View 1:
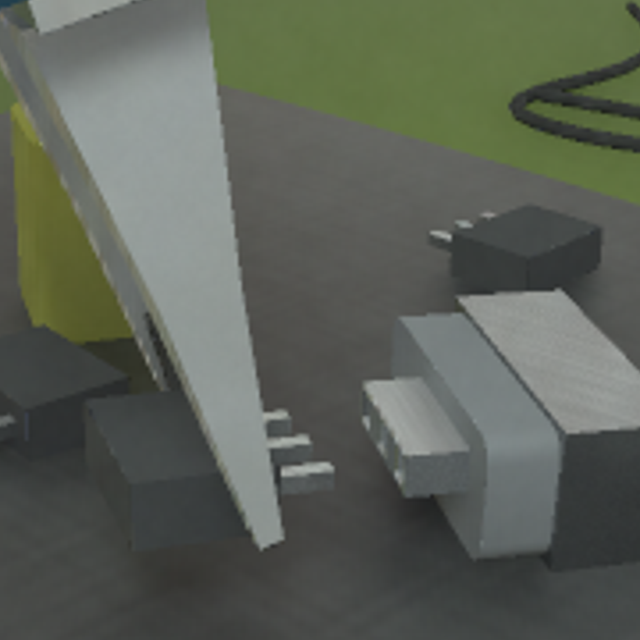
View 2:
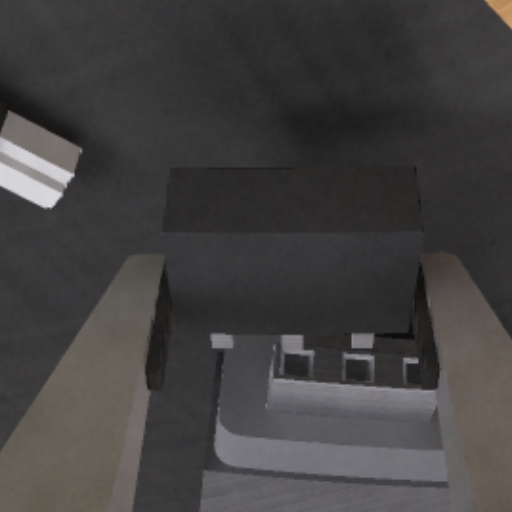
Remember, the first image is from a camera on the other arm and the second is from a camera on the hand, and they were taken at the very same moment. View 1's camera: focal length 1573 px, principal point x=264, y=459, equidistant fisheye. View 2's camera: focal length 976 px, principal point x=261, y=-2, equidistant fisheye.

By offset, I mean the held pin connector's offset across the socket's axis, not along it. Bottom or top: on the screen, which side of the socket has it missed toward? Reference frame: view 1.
bottom
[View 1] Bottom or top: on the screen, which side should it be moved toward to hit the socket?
top
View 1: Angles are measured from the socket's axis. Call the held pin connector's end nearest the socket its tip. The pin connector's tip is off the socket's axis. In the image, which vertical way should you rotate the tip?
Down
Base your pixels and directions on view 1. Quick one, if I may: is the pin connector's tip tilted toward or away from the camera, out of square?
Away
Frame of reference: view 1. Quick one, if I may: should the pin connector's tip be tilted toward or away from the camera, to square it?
Toward
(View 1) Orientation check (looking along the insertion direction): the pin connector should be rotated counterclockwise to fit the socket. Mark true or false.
False
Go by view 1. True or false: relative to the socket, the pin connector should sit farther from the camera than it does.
True
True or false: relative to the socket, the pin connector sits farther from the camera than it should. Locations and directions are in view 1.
False
